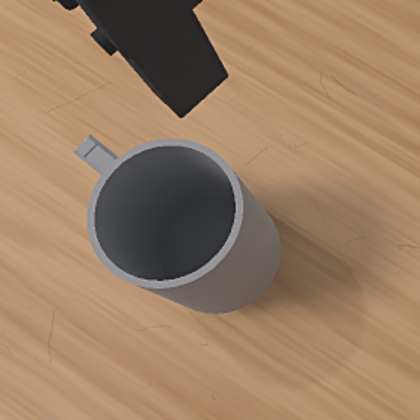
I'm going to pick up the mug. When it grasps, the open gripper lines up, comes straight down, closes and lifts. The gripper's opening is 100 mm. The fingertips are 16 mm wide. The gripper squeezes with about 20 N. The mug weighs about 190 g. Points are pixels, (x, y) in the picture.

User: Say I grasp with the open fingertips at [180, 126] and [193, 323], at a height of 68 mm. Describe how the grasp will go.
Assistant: It's held firmly, and lifts cleanly.
